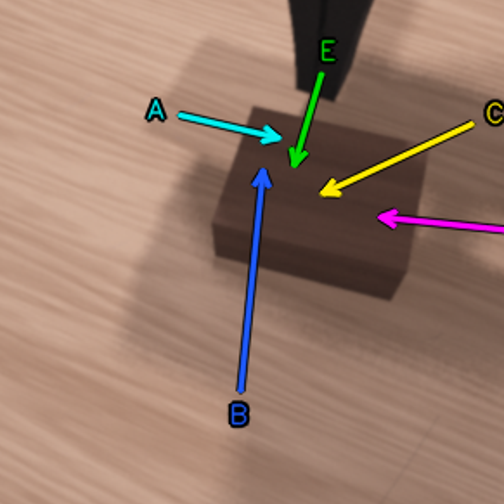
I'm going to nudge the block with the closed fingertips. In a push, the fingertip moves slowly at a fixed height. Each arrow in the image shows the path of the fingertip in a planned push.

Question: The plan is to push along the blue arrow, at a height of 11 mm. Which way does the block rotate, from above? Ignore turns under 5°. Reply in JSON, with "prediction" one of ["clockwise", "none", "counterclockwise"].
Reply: {"prediction": "clockwise"}
